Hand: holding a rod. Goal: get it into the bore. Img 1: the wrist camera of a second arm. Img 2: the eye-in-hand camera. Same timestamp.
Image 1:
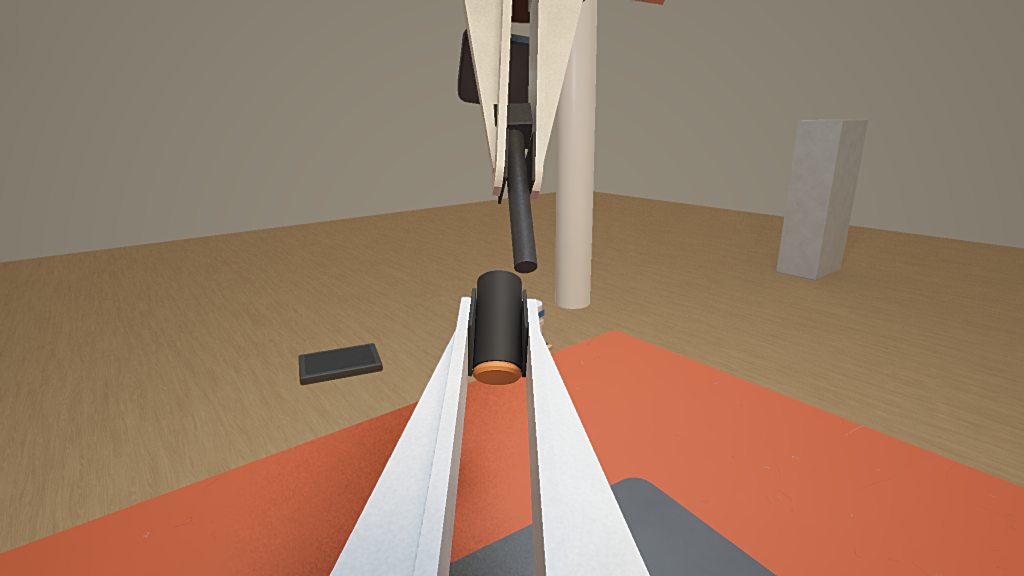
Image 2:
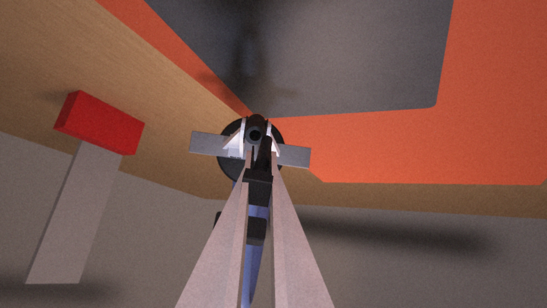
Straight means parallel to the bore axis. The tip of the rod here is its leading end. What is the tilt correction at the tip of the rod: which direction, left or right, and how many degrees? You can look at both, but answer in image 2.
Left, 4.7°

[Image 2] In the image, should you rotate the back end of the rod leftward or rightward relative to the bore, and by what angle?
Rightward, 4.7°

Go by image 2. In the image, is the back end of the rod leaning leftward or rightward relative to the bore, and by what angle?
Leftward, 4.7°

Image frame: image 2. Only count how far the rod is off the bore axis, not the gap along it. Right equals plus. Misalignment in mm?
8.0 mm

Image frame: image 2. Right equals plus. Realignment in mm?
-8.0 mm

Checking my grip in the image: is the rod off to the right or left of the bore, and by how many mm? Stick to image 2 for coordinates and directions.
Right, 8.0 mm

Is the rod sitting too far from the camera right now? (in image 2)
Yes
